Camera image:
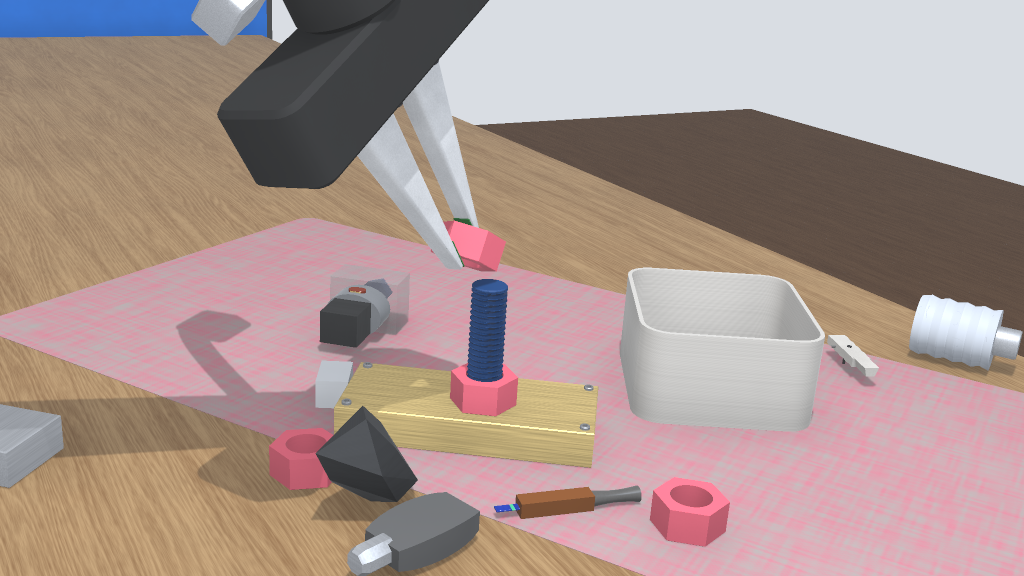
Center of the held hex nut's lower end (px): (463, 261)
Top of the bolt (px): (490, 284)
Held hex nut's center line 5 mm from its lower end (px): (466, 252)
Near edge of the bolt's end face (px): (489, 290)
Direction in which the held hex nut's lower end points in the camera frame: [-0.30, 0.95, -0.13]
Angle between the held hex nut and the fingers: 59°
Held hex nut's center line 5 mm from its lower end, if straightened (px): (463, 252)
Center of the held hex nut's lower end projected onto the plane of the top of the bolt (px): (462, 279)

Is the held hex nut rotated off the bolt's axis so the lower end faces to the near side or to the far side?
Near side

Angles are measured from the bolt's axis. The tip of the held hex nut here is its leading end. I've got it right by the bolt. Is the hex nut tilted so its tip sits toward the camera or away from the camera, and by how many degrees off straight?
Tip toward the camera, 27°

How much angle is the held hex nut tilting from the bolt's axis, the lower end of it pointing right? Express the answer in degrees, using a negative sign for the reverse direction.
-14

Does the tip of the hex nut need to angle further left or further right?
Further right
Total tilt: 31°
